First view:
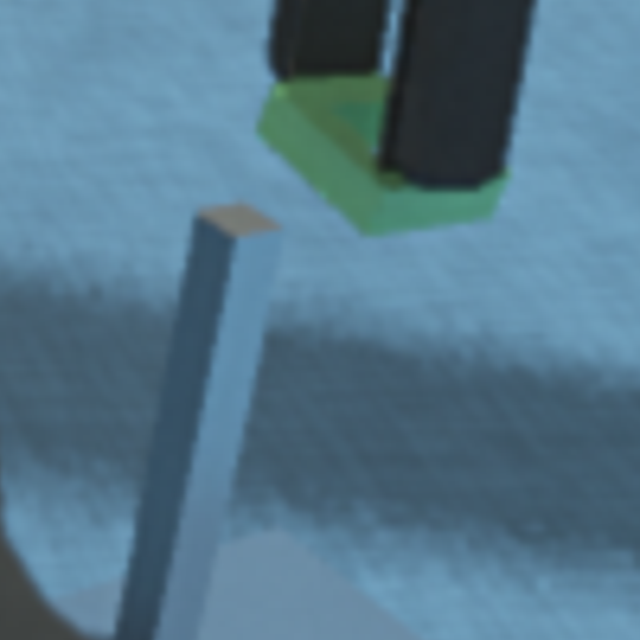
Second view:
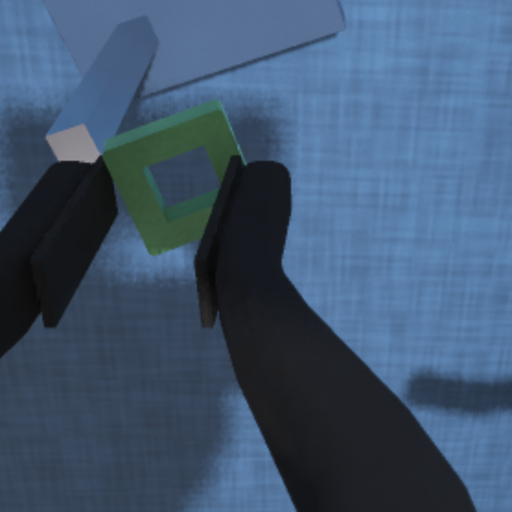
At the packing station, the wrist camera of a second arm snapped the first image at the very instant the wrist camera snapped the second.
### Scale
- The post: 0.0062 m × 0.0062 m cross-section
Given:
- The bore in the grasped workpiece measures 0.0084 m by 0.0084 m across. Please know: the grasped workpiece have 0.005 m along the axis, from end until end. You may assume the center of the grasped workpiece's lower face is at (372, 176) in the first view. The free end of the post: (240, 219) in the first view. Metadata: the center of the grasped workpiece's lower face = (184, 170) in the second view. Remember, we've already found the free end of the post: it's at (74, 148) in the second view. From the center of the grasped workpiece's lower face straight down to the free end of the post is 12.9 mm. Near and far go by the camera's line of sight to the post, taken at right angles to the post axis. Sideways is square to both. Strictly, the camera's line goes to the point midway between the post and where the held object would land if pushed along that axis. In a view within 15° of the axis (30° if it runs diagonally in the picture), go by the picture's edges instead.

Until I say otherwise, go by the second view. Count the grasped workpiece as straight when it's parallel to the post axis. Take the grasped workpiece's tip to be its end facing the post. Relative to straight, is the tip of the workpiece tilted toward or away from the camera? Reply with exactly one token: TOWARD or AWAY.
AWAY

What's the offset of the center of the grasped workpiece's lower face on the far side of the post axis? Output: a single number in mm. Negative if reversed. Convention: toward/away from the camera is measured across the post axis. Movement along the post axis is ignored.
-10.4

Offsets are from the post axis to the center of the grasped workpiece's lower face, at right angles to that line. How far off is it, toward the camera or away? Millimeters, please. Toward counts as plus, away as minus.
+10.4 mm

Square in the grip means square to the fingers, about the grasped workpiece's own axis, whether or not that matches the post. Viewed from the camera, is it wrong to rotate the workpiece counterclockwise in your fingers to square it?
Yes

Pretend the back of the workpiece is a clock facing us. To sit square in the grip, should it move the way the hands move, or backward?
It should move the way the hands move, 17°.
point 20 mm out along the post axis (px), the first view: (276, 21)
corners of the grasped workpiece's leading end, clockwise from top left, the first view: (248, 131), (380, 118), (494, 221), (364, 241)
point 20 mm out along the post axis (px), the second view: (35, 217)
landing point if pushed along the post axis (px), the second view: (196, 130)
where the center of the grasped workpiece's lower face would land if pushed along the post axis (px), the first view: (343, 309)
